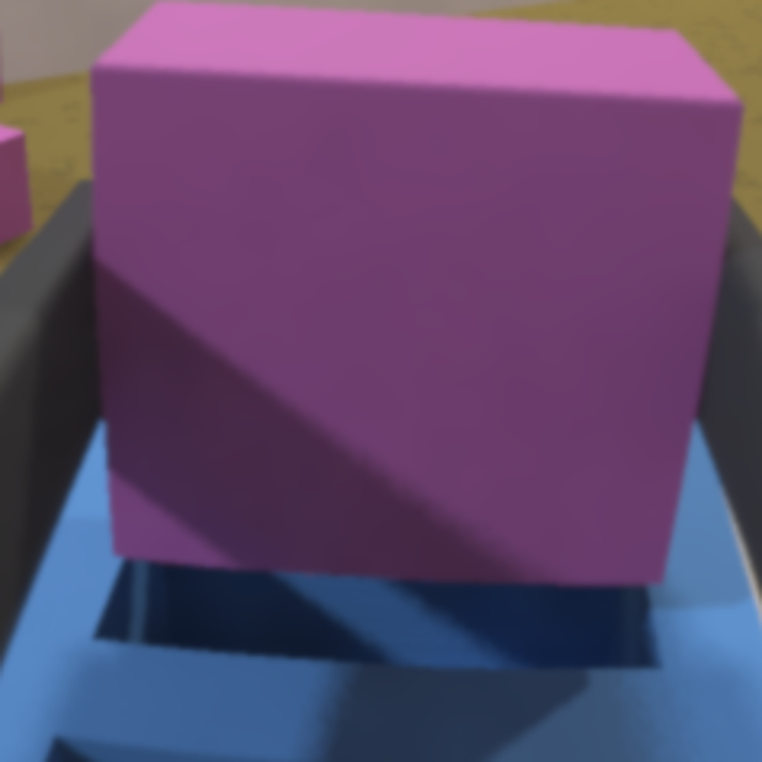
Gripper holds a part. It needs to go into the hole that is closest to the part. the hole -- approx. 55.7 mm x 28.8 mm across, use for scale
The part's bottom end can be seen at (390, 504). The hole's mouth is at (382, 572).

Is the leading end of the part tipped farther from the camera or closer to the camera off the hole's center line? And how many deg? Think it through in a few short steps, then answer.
Leading end at (390, 504)
30 mm back along its center line: (406, 239)
If it were straight, that would be at (394, 241)
The difference has a component of 2.1 px farther from the camera
At about 4.33 px/mm, that's 2.1 / 4.33 = 0.5 mm
Its tail end leans asin(0.5 / 30) = 1° that way, so its leading end points closer to the camera
Answer: 1° closer

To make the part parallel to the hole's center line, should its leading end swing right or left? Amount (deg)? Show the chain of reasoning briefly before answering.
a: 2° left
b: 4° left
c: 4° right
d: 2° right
Leading end at (390, 504)
30 mm back along its center line: (406, 239)
If it were straight, that would be at (394, 241)
The difference has a component of 12.3 px right
At about 10.8 px/mm, that's 12.3 / 10.8 = 1.1 mm
Its tail end leans asin(1.1 / 30) = 2° that way, so its leading end points left
Answer: d

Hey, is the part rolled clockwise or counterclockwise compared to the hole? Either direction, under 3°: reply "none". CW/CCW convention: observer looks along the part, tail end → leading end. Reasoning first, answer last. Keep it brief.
Across its leading end, its midline runs from (139, 485) to (641, 511)
Matched to the hole, that would run from (141, 480) to (642, 517)
So it's rolled about 2° counterclockwise
Answer: none
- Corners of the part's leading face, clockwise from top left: (161, 423), (622, 447), (662, 586), (113, 558)
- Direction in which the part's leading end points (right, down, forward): [-0.06, 0.96, 0.26]
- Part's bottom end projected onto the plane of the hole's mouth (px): (389, 563)
